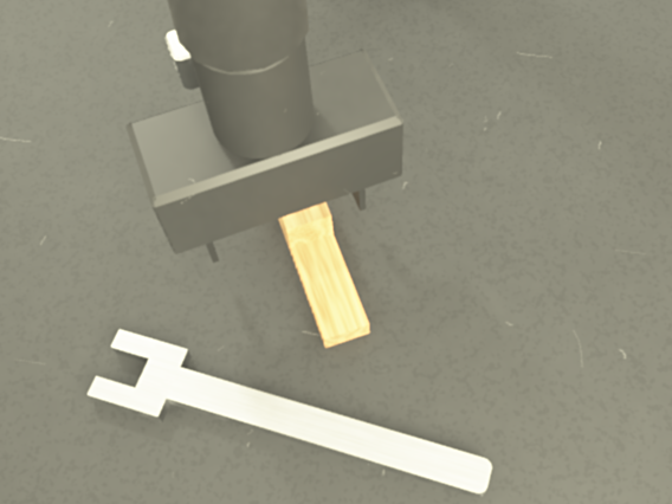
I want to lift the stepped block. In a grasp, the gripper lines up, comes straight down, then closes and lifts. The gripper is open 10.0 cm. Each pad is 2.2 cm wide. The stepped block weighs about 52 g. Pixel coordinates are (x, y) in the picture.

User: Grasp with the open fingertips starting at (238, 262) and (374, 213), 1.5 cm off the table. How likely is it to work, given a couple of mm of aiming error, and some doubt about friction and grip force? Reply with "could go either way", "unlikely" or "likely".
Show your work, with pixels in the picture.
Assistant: Way in: clear.
The fingers overlap it by 2.4 cm from their tips.
Width at the pads: 3.0 cm
Once gripped, the pads press on it head-on.
Weight: about 52 g
Center of mass: (310, 238), 0.2 cm horizontally from the middle of where it's gripped
The pads can hold that.
Answer: likely
